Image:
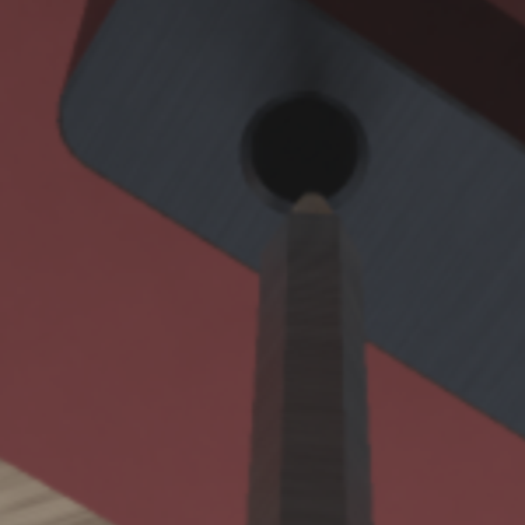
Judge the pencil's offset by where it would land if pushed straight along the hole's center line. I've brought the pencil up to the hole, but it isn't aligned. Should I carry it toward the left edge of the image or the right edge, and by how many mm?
The left edge, 1 mm
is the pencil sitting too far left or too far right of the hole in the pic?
too far right
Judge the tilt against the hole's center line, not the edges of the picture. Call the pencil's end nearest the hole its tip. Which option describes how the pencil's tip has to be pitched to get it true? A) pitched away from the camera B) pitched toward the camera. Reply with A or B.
B
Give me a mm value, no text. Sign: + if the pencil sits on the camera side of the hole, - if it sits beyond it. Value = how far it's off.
-4
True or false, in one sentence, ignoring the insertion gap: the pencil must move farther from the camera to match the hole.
False, it must not move farther from the camera.
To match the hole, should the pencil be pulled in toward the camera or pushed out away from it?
Pulled in
